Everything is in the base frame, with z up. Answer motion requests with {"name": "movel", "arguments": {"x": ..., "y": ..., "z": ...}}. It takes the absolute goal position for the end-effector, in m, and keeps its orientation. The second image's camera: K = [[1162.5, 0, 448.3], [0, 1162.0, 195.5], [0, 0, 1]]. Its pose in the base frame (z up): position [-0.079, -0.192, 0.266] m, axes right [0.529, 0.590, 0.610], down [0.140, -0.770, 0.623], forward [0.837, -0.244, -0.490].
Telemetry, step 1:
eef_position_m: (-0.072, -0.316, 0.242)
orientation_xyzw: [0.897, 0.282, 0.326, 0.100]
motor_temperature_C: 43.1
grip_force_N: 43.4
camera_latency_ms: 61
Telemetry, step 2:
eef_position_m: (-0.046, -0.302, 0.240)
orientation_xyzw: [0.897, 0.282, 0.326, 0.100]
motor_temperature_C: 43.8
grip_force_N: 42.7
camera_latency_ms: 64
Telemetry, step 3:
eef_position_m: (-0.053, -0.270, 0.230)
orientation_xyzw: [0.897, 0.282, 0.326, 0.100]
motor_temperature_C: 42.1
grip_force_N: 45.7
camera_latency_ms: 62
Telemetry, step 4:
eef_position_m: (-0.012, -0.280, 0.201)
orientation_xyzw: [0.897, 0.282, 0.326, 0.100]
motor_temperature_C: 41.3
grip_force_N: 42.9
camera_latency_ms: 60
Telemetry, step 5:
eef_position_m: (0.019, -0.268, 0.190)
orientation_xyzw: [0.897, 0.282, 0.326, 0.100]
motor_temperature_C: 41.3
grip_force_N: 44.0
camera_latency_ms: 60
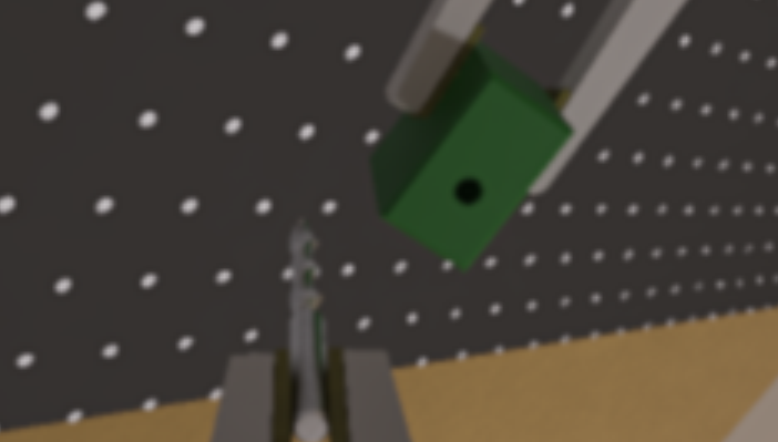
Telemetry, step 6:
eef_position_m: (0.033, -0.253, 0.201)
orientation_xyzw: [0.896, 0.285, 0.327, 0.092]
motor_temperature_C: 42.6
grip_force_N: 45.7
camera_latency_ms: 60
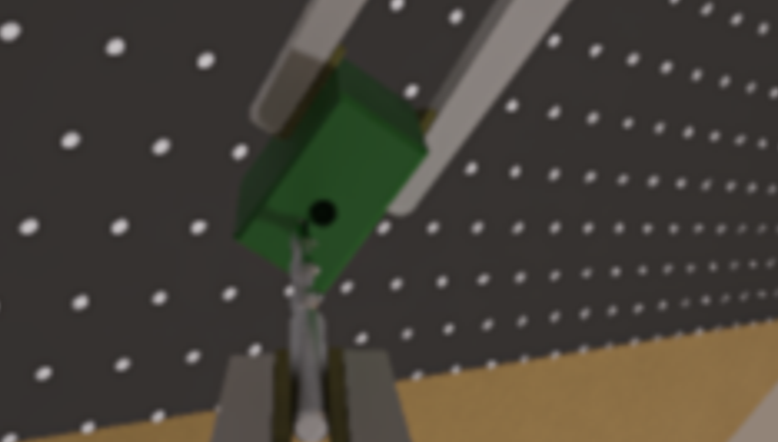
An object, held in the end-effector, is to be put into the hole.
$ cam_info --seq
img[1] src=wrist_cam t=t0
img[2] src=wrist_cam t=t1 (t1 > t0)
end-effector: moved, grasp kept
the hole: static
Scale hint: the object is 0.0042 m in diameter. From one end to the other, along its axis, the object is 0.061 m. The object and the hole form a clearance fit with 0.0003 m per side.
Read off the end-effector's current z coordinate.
0.201 m
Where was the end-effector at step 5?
(0.019, -0.268, 0.190)
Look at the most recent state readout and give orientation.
[0.896, 0.285, 0.327, 0.092]
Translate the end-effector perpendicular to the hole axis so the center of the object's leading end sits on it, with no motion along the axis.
{"name": "movel", "arguments": {"x": 0.034, "y": -0.249, "z": 0.201}}
